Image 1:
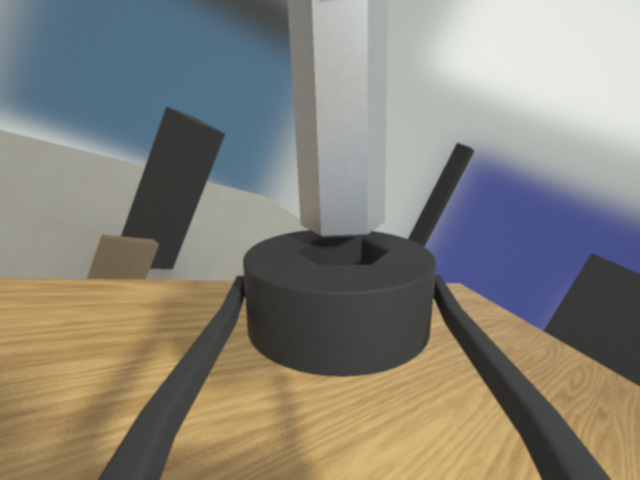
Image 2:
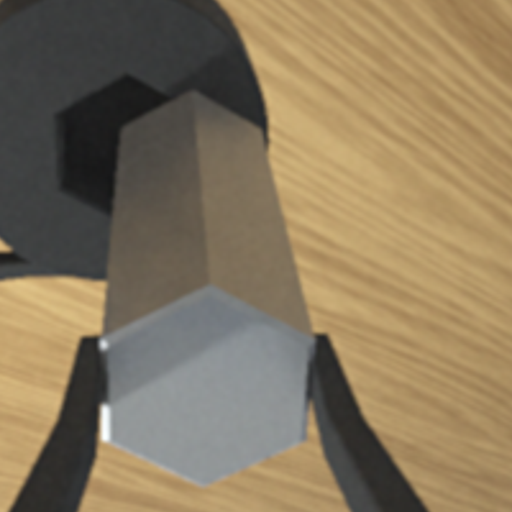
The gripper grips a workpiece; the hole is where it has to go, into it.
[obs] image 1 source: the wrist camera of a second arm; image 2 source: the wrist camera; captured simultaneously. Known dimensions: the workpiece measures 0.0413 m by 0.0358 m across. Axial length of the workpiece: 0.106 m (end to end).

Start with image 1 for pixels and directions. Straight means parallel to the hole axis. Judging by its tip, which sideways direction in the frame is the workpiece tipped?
Right
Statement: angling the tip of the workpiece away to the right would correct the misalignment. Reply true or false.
false
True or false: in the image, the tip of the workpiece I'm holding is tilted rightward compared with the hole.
True
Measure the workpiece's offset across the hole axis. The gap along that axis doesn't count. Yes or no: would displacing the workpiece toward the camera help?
Yes
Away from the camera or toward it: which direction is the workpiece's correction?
Toward the camera.
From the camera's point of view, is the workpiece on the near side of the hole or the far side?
The far side.
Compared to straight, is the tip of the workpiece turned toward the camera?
No
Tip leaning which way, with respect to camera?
Away from the camera.
